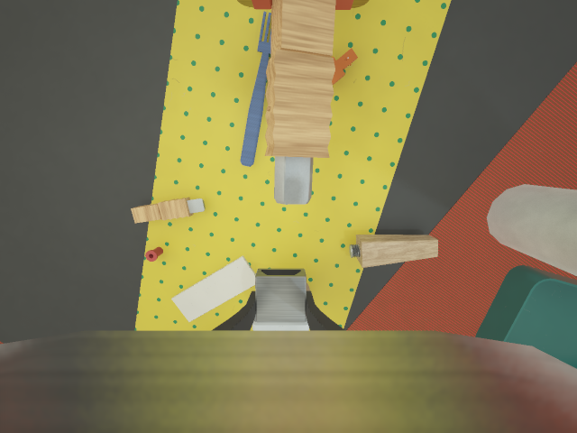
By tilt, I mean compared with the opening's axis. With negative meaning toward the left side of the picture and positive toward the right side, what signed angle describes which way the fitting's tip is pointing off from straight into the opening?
-2°
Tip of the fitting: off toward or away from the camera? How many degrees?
Away, 3°
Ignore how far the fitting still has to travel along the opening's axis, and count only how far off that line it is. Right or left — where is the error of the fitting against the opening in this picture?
Right
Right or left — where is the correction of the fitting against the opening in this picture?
Left
